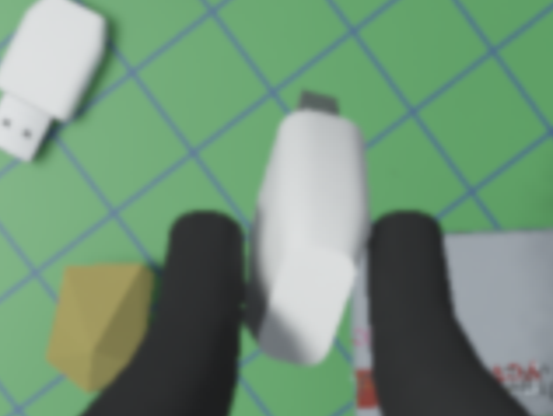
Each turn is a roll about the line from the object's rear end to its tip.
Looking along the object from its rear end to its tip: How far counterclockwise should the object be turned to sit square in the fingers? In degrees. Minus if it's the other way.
16
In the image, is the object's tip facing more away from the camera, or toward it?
Away
